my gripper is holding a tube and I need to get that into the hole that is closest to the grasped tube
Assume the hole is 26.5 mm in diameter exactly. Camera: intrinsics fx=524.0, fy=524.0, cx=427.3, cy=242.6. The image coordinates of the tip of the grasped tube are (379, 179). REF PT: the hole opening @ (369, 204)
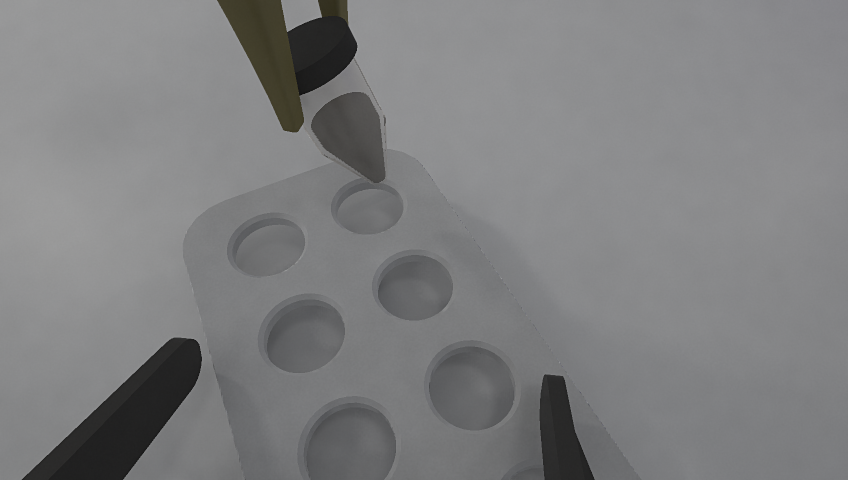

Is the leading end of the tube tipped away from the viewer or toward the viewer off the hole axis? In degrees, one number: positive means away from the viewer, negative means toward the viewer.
-8

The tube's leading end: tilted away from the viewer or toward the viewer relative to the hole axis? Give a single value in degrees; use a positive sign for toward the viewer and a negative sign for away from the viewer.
+8

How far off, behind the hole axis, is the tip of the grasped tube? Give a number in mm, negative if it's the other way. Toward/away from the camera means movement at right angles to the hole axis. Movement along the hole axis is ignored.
-2.9

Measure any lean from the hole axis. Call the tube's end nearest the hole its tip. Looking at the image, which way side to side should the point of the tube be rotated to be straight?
Left

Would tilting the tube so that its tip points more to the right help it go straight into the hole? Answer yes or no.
no

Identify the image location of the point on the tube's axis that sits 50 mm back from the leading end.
(307, 58)

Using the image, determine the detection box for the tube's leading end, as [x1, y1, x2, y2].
[372, 173, 387, 185]

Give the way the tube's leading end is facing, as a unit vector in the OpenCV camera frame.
[0.35, 0.61, 0.71]

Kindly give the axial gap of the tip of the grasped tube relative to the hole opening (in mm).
16.4 mm

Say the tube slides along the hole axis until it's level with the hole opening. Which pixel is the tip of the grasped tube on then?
(383, 208)
